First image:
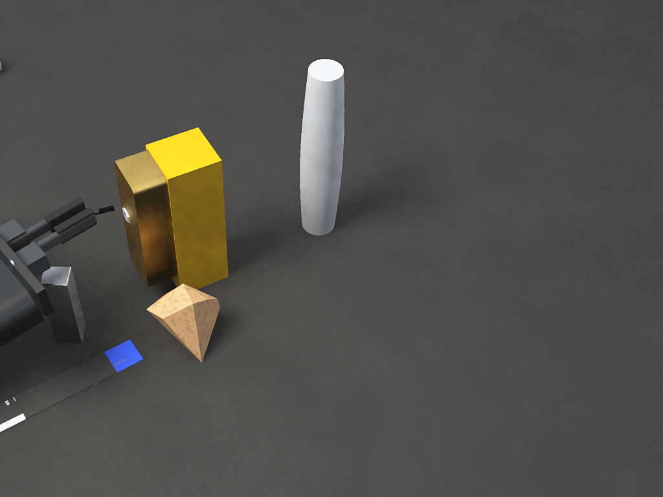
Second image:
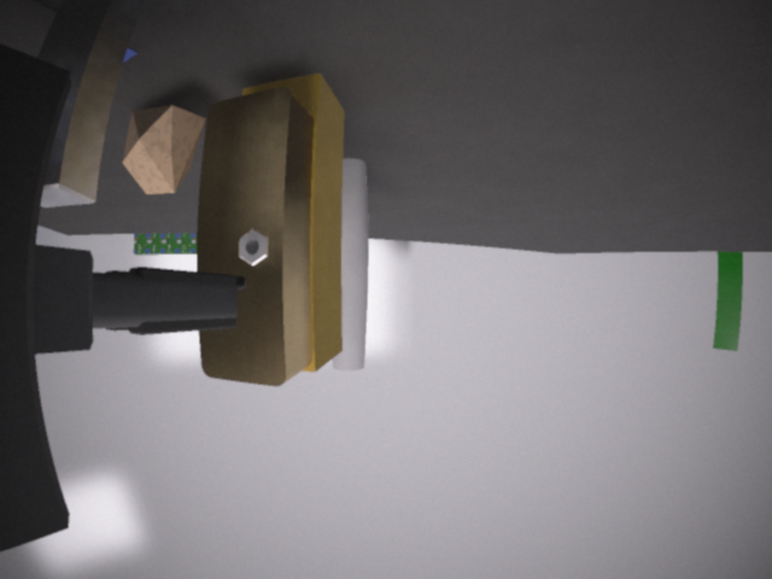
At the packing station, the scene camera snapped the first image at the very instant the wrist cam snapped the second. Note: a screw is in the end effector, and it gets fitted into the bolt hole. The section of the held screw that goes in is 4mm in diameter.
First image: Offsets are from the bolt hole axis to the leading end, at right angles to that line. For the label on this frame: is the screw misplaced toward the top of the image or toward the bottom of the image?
Top
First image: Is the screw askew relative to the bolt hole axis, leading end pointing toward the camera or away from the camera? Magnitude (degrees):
away, 2°
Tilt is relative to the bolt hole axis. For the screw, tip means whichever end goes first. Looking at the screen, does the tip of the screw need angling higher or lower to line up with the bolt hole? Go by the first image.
Higher
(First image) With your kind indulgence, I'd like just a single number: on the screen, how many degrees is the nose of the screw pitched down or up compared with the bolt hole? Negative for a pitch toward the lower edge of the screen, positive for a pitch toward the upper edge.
-6°
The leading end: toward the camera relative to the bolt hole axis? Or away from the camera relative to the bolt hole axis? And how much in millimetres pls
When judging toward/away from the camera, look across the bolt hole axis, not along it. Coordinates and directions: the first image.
toward, 7.8 mm
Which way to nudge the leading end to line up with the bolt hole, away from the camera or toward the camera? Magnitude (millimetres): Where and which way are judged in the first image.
away, 7.8 mm
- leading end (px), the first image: (113, 207)
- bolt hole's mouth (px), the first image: (125, 215)
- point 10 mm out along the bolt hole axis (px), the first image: (111, 220)
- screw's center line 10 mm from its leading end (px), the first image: (99, 211)
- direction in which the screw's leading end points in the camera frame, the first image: [0.88, -0.25, 0.40]
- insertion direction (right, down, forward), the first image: [0.87, -0.35, 0.36]
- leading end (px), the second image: (240, 282)
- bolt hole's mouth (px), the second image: (252, 246)
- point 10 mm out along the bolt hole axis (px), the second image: (234, 244)
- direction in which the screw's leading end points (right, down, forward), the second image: [0.10, -0.15, 0.98]
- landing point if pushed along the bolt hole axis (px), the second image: (252, 281)
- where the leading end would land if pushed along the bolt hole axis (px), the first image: (123, 204)
